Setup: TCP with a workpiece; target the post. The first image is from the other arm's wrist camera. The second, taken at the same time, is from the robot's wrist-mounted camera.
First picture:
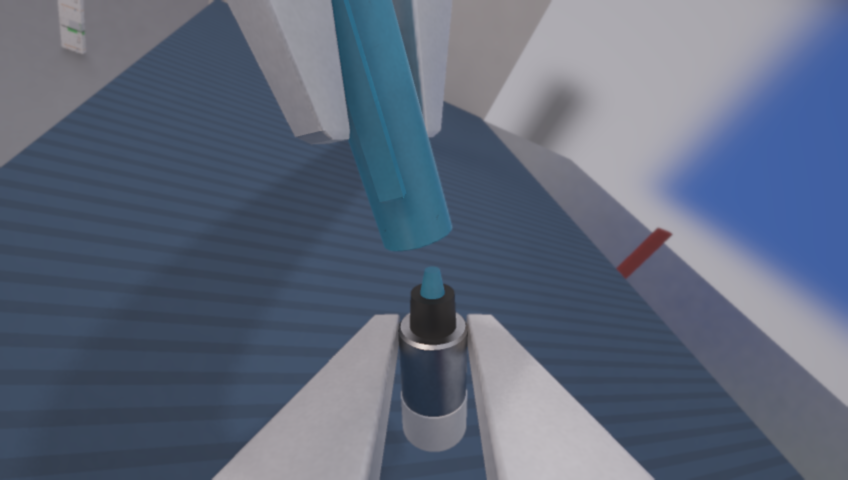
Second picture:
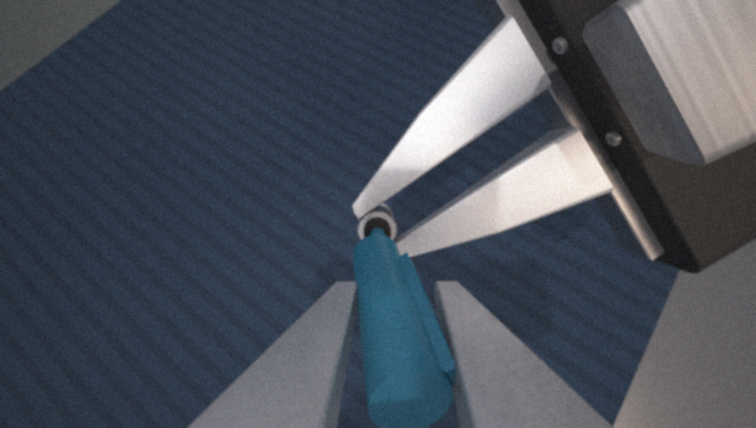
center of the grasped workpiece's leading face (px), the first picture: (418, 236)
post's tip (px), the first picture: (432, 269)
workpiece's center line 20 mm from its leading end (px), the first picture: (389, 139)
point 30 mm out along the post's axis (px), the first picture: (429, 115)
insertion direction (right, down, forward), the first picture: [0.01, 0.93, 0.37]
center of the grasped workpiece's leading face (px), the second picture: (375, 254)
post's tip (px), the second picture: (377, 238)
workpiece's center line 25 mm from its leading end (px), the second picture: (387, 304)
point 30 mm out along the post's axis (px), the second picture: (379, 266)
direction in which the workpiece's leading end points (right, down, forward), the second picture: [-0.15, -0.37, 0.92]
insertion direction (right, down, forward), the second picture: [-0.04, -0.14, 0.99]
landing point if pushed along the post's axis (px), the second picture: (375, 249)
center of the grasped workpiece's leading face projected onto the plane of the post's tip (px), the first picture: (419, 264)
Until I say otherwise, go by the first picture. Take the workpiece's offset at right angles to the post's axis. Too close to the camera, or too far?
Too far.
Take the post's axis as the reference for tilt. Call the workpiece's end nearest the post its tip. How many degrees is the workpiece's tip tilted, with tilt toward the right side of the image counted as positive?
14°
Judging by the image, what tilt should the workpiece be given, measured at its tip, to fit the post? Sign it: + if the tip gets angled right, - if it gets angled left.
-14°
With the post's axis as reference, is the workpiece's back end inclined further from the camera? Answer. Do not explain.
yes
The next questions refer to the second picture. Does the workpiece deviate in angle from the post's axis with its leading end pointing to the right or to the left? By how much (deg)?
6 degrees left
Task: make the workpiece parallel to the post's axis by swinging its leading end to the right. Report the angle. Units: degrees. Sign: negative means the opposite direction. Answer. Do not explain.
6
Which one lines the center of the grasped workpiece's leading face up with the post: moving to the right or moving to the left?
right
